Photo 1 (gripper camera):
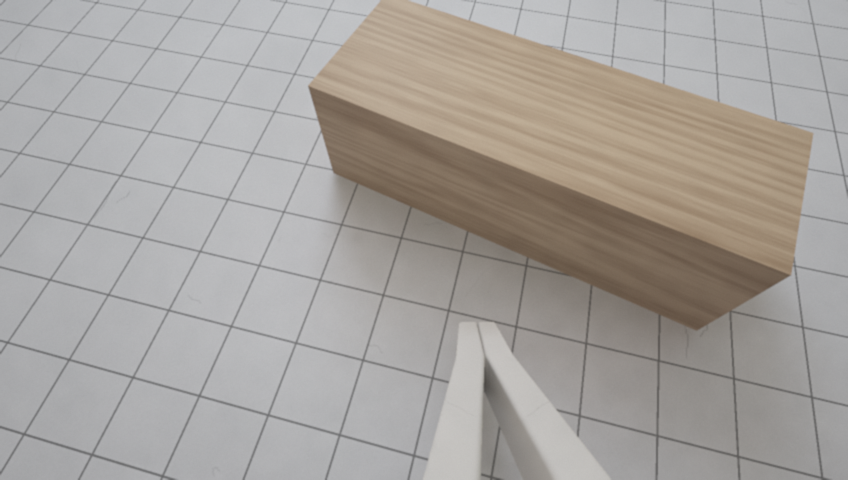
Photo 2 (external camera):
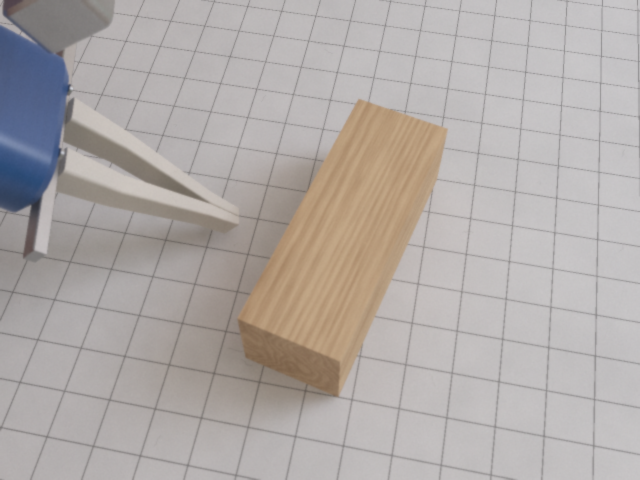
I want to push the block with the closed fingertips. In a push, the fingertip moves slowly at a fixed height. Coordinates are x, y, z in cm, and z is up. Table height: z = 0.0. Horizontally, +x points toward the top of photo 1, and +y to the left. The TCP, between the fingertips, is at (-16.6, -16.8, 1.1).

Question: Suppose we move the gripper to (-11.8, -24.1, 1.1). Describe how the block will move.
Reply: It slides, and turns counterclockwise by about 30° (seen from above).
